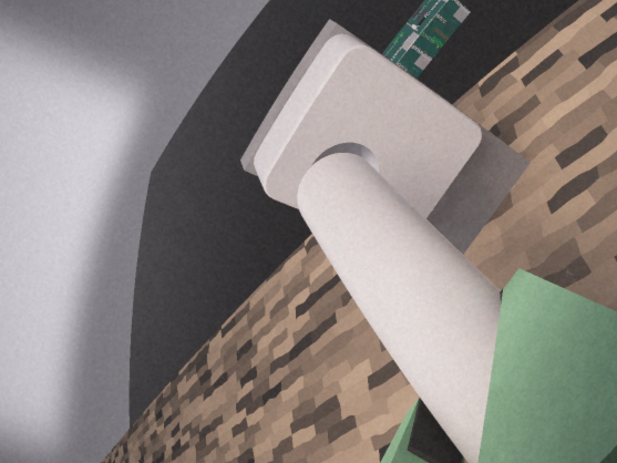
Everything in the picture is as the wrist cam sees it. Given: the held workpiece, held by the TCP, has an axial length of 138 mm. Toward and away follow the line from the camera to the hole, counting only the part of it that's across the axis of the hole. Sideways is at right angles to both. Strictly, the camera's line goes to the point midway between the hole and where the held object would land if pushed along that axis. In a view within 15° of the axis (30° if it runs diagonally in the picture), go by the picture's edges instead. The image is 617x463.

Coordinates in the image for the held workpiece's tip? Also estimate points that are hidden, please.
(338, 193)
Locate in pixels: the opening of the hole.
(343, 178)
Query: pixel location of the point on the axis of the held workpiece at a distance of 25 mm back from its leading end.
(360, 220)
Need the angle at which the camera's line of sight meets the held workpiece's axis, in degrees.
32°
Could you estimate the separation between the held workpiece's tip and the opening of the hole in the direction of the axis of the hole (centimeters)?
4.07 cm
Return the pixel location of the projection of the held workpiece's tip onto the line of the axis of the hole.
(374, 219)
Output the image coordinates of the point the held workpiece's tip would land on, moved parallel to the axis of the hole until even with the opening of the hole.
(310, 153)
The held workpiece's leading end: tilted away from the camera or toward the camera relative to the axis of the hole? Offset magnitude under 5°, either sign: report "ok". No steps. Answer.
ok
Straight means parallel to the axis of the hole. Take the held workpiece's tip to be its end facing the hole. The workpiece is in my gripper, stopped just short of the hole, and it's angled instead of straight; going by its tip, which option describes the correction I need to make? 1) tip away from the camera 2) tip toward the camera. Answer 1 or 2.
2
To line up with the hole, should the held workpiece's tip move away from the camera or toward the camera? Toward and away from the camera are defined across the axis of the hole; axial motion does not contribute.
away
